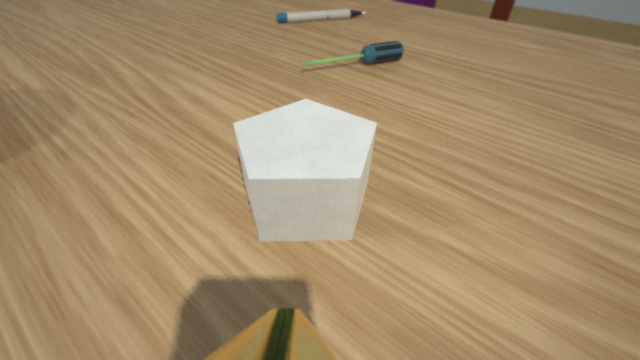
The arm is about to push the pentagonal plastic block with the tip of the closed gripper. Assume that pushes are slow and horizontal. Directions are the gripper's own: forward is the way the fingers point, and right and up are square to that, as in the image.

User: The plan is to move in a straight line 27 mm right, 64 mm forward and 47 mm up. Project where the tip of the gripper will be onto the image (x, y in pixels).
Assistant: (352, 165)

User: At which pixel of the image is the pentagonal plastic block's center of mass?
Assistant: (306, 168)

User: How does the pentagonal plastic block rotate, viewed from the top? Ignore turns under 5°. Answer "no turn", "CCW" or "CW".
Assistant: CCW

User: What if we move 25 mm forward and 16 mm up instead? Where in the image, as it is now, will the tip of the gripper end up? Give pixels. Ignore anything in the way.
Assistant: (292, 244)
